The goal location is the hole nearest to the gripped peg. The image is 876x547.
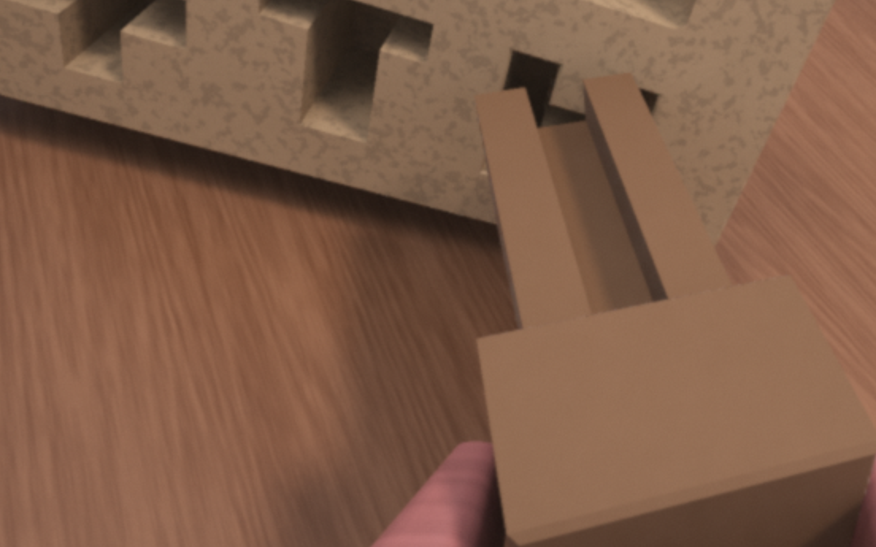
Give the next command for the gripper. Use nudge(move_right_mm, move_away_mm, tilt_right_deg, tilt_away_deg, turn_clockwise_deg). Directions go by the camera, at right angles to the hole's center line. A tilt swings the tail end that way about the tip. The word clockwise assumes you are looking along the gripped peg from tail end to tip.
nudge(1.3, 1.6, -16, 1, 19)

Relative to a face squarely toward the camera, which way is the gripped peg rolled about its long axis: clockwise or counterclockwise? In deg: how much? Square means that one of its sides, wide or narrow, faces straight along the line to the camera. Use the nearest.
Clockwise, 10°

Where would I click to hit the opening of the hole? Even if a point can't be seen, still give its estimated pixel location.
(567, 135)

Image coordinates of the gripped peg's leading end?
(559, 144)

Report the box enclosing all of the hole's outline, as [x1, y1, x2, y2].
[482, 56, 658, 204]

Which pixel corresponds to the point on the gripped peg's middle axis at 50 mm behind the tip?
(616, 321)

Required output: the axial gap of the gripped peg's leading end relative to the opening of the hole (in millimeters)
6.4 mm

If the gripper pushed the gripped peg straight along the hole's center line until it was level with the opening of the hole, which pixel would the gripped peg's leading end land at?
(562, 127)
